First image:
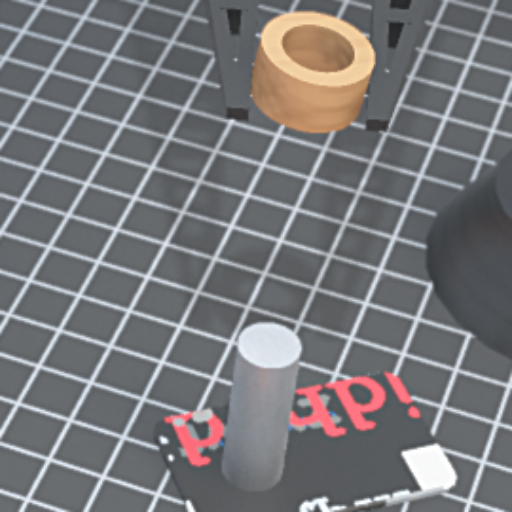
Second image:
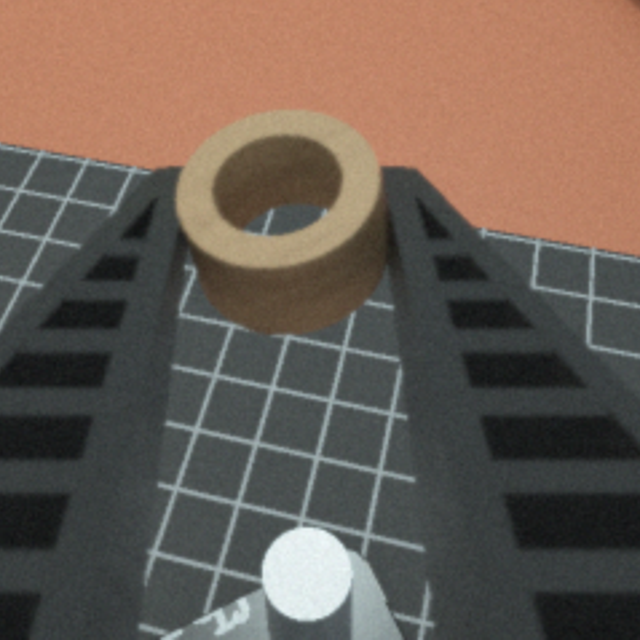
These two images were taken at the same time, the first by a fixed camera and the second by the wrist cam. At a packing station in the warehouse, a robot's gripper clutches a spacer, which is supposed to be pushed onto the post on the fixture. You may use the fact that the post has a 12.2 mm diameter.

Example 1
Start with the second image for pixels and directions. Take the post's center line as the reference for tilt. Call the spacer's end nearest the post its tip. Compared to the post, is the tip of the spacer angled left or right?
Right.
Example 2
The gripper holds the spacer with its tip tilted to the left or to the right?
The tip is tilted to the right.
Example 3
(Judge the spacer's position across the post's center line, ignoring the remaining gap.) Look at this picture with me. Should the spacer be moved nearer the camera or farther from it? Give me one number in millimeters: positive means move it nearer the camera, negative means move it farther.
+4 mm
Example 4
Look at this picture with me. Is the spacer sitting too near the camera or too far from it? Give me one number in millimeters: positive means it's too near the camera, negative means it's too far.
-4 mm
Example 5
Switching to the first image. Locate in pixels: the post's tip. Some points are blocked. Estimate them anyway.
(269, 345)
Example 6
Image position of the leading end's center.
(304, 96)
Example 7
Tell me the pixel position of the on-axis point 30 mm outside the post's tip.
(285, 228)
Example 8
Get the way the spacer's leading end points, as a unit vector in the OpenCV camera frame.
[-0.17, 0.75, 0.64]
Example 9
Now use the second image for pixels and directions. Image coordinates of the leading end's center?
(292, 252)
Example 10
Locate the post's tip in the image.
(306, 572)
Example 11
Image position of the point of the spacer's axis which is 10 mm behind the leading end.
(278, 187)
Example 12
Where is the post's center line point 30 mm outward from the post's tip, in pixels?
(300, 460)
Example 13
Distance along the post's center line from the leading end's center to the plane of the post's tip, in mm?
64 mm
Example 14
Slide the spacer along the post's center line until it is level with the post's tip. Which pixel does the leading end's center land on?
(308, 544)
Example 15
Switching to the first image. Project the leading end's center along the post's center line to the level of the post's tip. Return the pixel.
(267, 359)
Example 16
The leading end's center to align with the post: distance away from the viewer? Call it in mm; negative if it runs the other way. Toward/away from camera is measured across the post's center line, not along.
4
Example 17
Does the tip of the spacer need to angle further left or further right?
Further right
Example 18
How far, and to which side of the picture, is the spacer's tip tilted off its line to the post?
6° to the left
